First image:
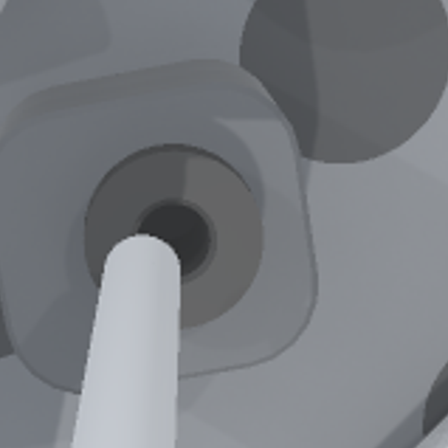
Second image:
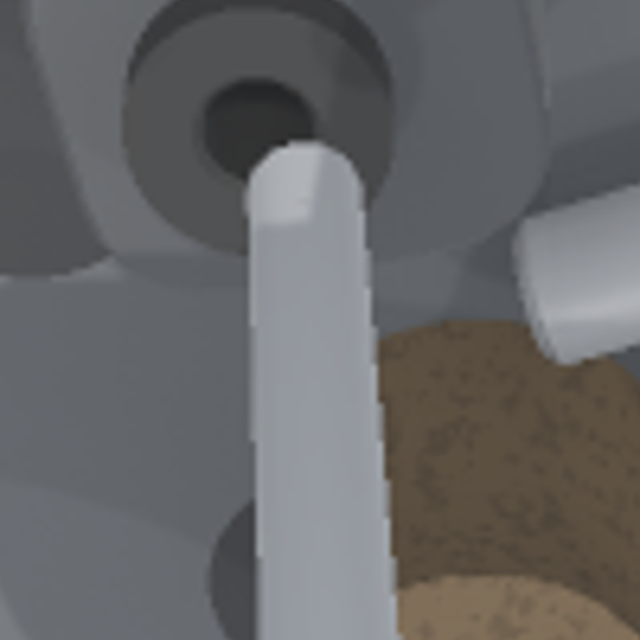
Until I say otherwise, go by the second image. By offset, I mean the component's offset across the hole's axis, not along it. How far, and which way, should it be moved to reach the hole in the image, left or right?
3.5 mm left
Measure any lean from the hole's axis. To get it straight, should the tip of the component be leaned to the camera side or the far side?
Lean it 3° to the camera side.
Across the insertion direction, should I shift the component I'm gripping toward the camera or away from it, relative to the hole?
I should shift it away from the camera.
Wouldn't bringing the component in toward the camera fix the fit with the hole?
No
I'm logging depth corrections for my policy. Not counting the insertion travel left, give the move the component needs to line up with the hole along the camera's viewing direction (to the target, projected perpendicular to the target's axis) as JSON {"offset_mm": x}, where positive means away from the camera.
{"offset_mm": 1.5}
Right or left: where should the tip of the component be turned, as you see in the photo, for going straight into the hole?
right
